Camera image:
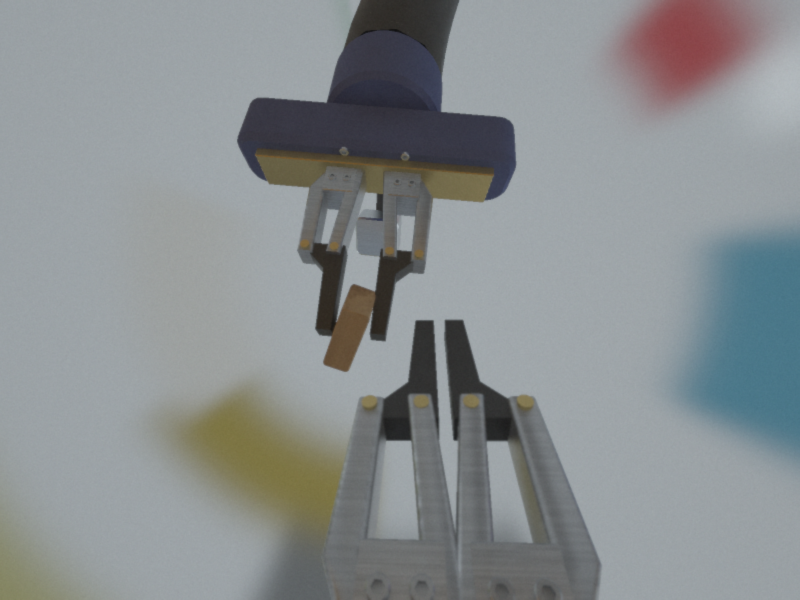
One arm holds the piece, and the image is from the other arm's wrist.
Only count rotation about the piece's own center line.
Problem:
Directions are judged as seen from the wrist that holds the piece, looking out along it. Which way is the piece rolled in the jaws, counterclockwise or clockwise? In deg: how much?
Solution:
Counterclockwise, 17 deg
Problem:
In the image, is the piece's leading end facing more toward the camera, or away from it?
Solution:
Toward
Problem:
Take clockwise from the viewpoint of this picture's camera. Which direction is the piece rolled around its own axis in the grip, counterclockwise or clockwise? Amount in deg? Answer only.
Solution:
Clockwise, 17 deg
